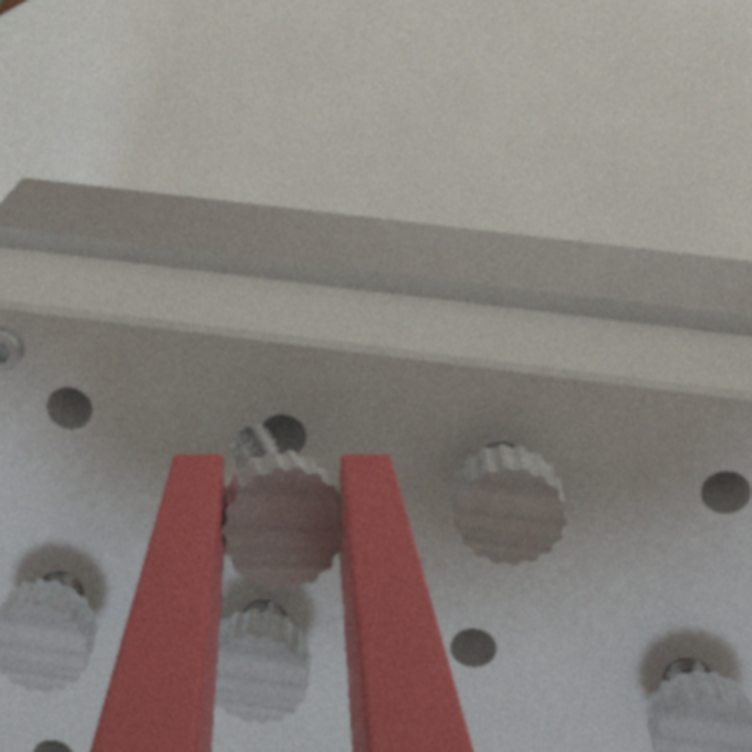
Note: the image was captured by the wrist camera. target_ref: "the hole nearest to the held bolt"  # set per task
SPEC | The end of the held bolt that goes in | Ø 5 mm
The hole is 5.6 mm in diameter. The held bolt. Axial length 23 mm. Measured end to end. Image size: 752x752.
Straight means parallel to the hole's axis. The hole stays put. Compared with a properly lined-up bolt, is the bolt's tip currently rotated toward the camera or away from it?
The tip is rotated 15° away from the camera.
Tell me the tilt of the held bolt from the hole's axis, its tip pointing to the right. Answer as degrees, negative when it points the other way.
-12
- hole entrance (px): (282, 435)
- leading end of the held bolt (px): (253, 444)
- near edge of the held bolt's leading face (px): (255, 423)
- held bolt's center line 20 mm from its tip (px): (280, 517)
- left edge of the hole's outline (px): (259, 431)
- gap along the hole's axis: 2.8 mm
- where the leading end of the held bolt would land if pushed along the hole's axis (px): (255, 430)
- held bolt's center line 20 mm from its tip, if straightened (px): (229, 559)
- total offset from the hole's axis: 3.2 mm
